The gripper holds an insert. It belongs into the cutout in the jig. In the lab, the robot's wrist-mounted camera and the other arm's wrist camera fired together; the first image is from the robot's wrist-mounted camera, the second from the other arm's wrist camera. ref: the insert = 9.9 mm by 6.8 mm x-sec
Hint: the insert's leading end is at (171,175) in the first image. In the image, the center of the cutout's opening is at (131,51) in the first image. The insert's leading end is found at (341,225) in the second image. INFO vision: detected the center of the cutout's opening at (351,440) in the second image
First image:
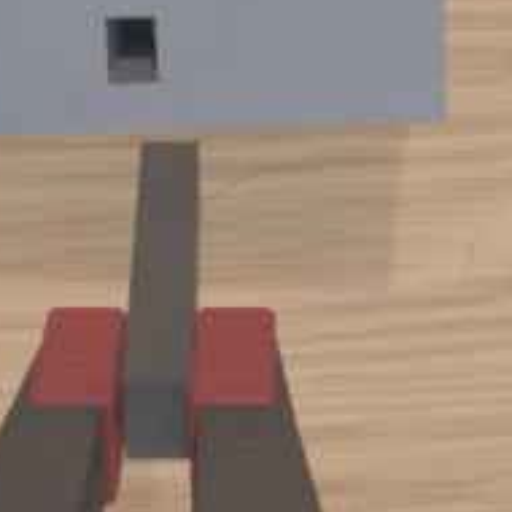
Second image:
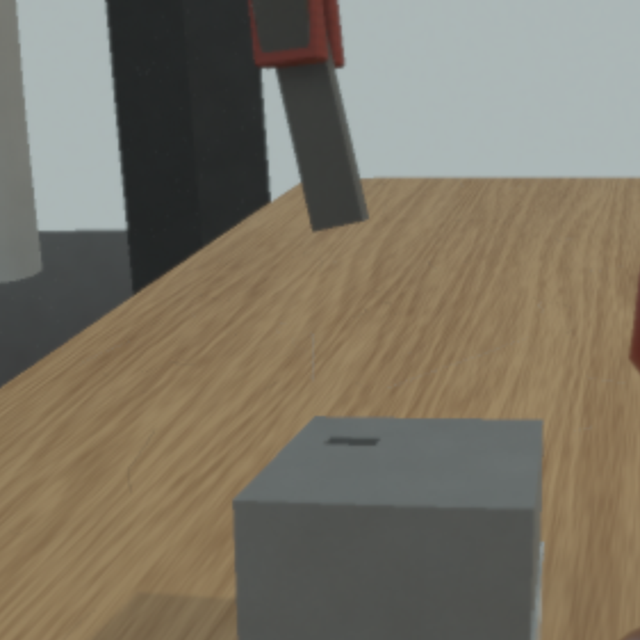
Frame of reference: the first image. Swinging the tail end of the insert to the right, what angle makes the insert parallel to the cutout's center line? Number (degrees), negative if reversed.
-3
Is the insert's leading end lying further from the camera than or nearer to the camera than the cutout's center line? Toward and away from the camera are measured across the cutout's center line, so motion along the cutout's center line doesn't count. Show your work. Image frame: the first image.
The first image: tip at (171,175), cutout at (131,51)
The second image: tip at (341,225), cutout at (351,440)
Let g be the gap along the axis, d the offset away from the first image's camera, and s the offset to the right in the first image
s ≈ 8.0 mm
In the first image it looks 13.4 mm out along the axis: 0.36 g + 0.93 d - 0.04 s = 13.4
In the second image it looks 40.5 mm out along the axis: 0.97 g + 0.09 d - 0.21 s = 40.5
Solving: g = 43.7 mm, d = -2.2 mm
Answer: Nearer
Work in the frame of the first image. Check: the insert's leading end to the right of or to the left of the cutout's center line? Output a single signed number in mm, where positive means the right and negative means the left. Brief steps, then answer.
Tip at (171,175), cutout at (131,51)
Gap along the axis ≈ 43.5 mm
Pushed straight in, it lands at (187,48)
Its miss has a component of 54.8 px to the right
Scale that way ≈ 6.89 px/mm
Offset = 54.8 / 6.89 = 8.0 mm
Answer: 8.0
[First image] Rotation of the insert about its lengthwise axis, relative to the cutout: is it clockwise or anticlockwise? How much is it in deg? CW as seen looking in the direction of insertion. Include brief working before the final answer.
Across its tip, its midline runs from (143,176) to (199,175)
Matched to the cutout, that would run from (143,176) to (199,174)
So it's rolled about 2° clockwise
Answer: Clockwise, 2 deg
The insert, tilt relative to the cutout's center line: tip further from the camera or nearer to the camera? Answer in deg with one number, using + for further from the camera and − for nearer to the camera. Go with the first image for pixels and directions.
-11
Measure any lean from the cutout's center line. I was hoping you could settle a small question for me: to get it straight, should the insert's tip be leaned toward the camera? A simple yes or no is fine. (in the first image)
No
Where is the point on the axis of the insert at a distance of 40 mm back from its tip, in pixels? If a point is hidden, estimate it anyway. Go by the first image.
(158,416)
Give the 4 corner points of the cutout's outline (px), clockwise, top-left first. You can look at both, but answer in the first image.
(105,19), (154,17), (157,84), (109,85)
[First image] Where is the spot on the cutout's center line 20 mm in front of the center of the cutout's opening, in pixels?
(120,104)
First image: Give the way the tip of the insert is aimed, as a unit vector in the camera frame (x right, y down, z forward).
[0.01, -0.40, 0.92]
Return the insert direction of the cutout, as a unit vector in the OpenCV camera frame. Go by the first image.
[0.03, -0.22, 0.98]
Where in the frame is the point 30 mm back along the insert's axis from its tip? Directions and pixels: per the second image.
(306,71)
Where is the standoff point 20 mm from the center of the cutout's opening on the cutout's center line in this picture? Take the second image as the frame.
(350,342)
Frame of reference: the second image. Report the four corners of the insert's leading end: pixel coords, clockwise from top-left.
(312,232), (320,229), (369,218), (362,221)
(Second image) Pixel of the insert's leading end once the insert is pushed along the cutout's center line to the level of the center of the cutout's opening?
(346,450)
